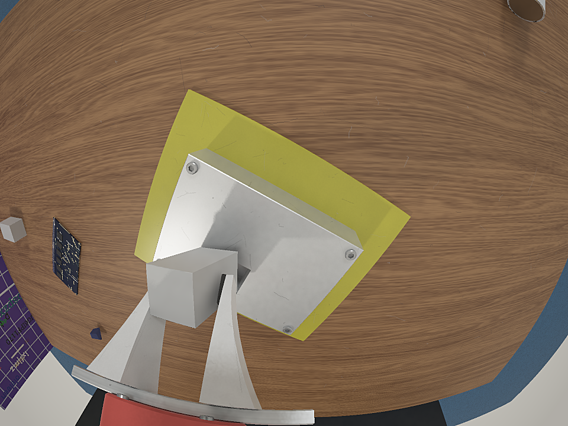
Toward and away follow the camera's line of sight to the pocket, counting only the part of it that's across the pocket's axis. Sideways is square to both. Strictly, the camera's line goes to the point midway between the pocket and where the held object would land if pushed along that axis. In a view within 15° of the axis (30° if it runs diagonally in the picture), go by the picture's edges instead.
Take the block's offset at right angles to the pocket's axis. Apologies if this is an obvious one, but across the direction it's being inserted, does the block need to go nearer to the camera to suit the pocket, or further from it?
further
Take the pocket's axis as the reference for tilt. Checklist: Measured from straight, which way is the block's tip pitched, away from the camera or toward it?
The tip is pitched 14° away from the camera.
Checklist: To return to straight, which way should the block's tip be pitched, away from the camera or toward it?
The tip should be pitched 14° toward the camera.
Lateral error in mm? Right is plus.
-5 mm
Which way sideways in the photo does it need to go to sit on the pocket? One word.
right
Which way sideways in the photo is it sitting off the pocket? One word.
left
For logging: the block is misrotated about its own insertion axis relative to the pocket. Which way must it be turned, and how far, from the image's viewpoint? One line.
clockwise 29 degrees
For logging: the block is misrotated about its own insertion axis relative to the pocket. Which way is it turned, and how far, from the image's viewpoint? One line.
counterclockwise 29 degrees
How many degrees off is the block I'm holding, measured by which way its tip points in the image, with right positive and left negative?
15°
